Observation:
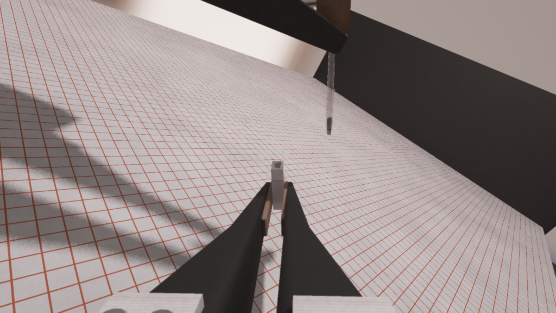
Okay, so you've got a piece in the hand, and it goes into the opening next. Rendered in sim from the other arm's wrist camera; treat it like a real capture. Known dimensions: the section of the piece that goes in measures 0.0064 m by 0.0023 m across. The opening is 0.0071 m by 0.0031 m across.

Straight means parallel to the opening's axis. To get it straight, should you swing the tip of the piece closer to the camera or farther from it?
closer

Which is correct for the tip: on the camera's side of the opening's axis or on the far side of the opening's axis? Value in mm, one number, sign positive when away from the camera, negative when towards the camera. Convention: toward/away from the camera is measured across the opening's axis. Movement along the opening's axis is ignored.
13.7

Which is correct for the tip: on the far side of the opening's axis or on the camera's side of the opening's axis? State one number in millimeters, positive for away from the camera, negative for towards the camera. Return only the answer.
13.7

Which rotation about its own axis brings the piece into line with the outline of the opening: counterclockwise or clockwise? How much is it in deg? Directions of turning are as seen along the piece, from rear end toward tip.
Can't tell exactly from this view: probably between 3° clockwise and 35° counterclockwise. A closer look or another angle would help.

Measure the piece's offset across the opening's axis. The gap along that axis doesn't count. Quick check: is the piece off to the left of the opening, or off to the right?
It's off to the right.

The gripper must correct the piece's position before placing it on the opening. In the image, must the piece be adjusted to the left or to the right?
To the left
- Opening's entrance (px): [277, 164]
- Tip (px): [328, 133]
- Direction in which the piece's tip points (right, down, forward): [0.06, 0.86, 0.50]
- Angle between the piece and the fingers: 60°
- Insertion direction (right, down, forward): [0.04, 0.91, 0.41]

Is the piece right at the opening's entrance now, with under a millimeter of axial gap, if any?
No
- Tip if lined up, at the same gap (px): [276, 143]
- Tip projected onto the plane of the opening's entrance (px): [328, 153]
